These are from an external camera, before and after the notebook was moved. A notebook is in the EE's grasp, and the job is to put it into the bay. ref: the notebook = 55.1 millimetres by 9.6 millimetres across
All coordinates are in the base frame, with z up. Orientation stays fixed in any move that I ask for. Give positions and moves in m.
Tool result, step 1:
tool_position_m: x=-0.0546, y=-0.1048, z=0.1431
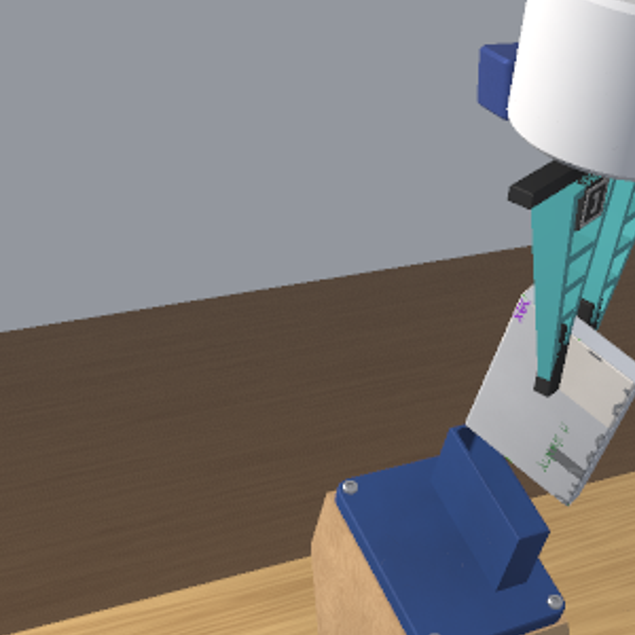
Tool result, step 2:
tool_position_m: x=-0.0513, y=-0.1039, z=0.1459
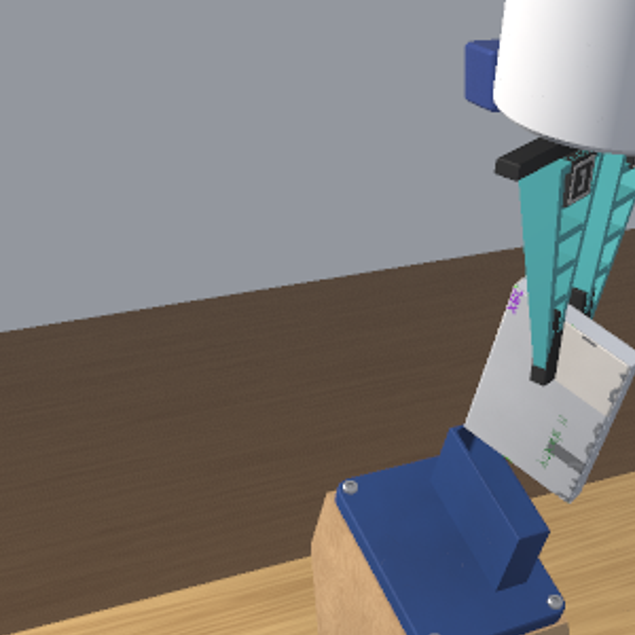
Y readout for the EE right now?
-0.1039 m
